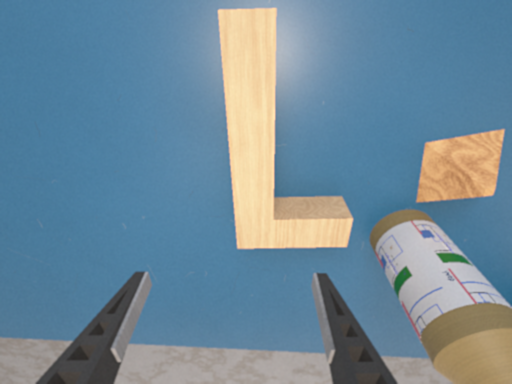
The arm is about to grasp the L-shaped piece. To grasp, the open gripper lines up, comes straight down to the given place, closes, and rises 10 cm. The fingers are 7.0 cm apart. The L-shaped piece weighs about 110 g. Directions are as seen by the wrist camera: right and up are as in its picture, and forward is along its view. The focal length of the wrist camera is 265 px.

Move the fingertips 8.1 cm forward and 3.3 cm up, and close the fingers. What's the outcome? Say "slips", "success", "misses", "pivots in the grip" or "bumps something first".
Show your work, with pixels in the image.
Open fingertips: (193, 197) and (288, 198)
Their height above the table: 1.9 cm
Way in: clear.
The fingers overlap it by 1.0 cm from their tips.
Width at the pads: 2.7 cm
Once gripped, the pads press on it head-on.
Weight: about 110 g
Center of mass: (269, 171), 2.2 cm horizontally from the middle of where it's gripped
The pads can hold that.
Answer: success

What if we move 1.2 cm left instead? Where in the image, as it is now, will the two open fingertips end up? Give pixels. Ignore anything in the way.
(122, 278) and (283, 279)

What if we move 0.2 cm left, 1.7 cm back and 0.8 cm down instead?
(127, 315) and (317, 316)
